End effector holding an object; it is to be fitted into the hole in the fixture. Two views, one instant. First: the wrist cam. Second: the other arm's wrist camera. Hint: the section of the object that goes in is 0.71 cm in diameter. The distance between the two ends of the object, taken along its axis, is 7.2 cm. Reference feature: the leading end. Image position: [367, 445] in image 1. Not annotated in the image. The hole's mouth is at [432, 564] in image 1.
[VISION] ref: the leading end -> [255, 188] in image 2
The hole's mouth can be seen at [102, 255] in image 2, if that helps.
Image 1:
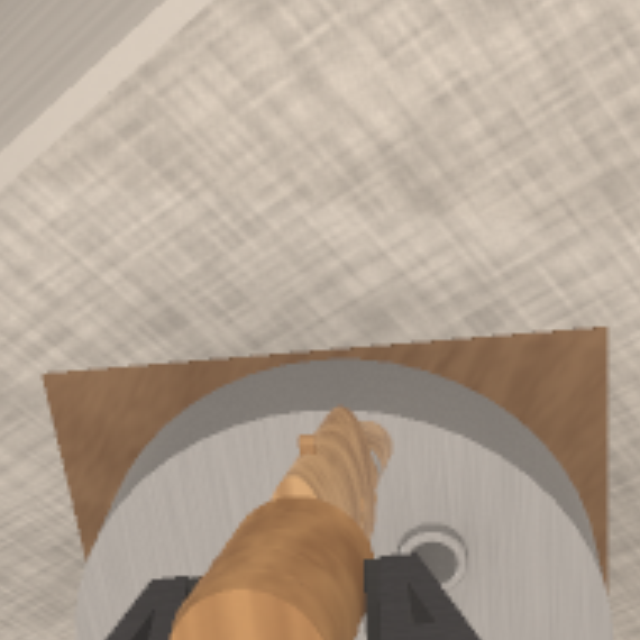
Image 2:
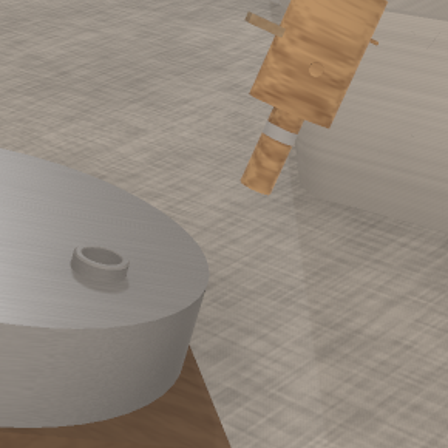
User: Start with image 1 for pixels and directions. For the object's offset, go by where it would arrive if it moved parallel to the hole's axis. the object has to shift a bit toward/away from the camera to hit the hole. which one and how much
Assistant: away, 28.6 mm
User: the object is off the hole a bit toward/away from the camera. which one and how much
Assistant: toward, 28.6 mm
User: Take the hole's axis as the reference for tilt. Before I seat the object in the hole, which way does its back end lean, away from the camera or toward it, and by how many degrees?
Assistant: Toward the camera, by 9 degrees.
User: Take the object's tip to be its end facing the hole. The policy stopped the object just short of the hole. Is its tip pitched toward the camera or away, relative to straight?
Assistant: Its tip is pitched away from the camera.
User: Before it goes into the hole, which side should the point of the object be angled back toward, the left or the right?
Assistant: It should be angled back toward the left.
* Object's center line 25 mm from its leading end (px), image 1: [337, 501]
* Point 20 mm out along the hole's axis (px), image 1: [433, 632]
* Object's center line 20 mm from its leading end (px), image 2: [293, 103]
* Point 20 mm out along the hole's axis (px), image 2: [126, 165]
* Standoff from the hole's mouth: 0.0181 m
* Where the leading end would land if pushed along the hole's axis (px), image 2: [232, 263]
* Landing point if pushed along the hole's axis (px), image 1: [371, 394]
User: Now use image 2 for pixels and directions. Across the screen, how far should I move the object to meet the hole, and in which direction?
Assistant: 26.2 mm to the left
